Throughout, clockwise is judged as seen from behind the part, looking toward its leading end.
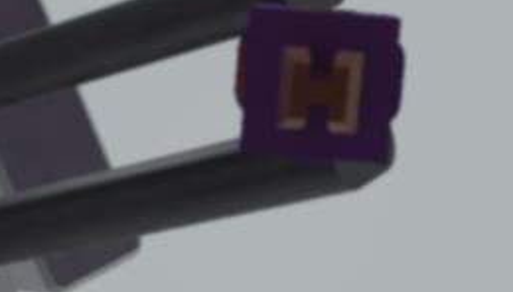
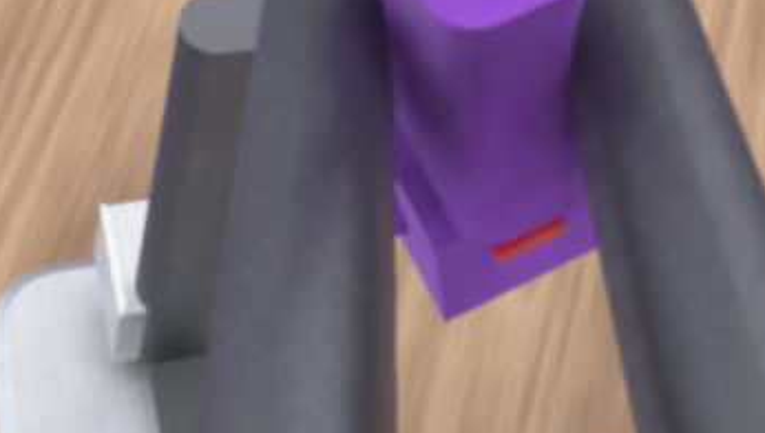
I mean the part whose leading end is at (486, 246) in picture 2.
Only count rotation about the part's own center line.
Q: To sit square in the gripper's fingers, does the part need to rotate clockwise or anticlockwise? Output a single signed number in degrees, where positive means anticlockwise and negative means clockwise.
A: -22

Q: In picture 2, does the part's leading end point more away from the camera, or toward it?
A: away
